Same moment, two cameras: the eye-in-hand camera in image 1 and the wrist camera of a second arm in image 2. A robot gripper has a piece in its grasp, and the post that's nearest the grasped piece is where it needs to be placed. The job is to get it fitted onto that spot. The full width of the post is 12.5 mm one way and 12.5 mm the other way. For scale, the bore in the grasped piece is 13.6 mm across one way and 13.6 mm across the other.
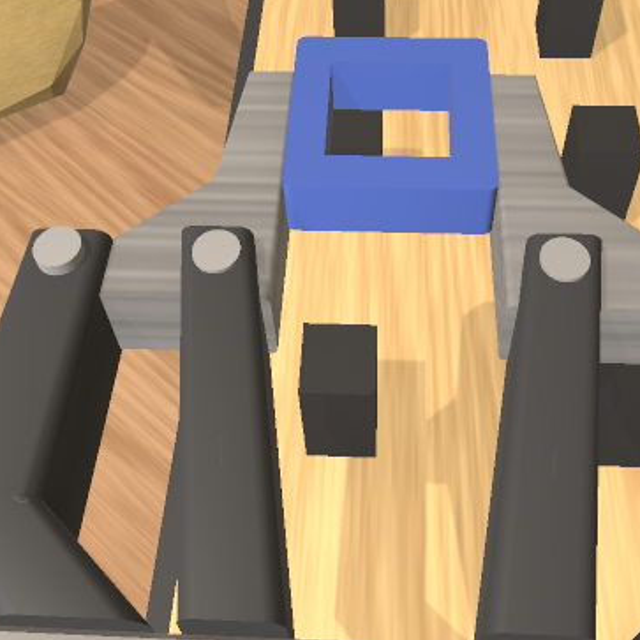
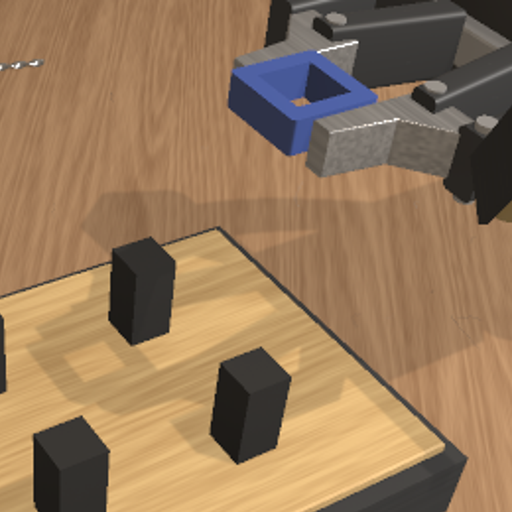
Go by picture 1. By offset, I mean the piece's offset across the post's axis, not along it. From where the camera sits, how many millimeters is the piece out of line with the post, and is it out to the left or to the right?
8 mm, to the right
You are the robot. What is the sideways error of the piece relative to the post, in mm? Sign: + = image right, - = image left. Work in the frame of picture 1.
+8 mm
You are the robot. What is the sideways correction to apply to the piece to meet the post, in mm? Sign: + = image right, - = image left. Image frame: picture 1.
-8 mm
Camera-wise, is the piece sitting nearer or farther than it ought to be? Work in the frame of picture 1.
nearer
